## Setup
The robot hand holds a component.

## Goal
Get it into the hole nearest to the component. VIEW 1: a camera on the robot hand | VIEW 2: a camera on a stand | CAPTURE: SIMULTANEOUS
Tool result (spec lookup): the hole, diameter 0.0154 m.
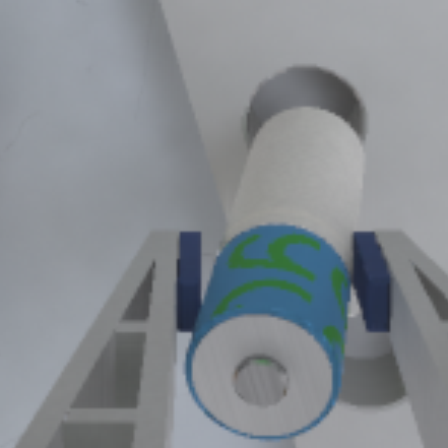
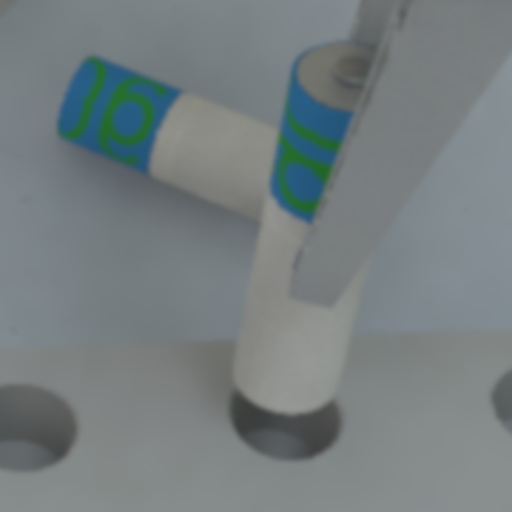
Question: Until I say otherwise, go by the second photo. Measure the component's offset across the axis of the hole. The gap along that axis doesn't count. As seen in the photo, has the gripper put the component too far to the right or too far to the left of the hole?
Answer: It has put it too far to the left.

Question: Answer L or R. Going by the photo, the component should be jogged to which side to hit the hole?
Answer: R

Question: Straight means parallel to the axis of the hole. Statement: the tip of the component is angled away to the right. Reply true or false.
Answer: true

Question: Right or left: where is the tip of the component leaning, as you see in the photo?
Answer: right

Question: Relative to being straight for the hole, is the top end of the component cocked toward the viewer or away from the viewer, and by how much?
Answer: Away from the viewer, 6°

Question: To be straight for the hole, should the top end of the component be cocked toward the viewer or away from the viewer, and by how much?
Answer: Toward the viewer, 6°
